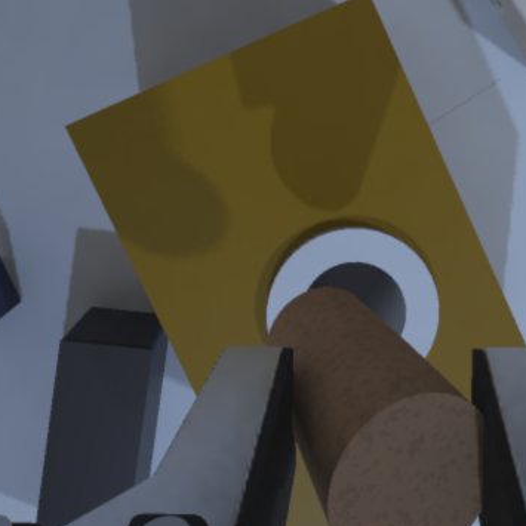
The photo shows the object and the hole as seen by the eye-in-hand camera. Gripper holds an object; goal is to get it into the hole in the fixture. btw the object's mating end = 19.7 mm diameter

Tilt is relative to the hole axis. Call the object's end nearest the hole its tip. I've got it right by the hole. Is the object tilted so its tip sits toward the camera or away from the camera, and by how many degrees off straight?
Tip toward the camera, 6°
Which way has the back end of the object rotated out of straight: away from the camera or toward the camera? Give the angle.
Away from the camera, 6°
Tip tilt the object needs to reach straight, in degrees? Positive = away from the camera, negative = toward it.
+6°
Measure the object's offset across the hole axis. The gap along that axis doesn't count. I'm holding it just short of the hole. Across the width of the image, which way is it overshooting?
To the left.
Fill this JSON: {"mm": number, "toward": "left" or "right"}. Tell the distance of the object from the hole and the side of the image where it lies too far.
{"mm": 6, "toward": "left"}
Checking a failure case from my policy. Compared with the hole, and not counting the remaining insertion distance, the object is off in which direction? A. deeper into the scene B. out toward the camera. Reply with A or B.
B
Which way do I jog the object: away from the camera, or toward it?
away
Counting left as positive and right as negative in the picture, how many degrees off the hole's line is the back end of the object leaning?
-16°
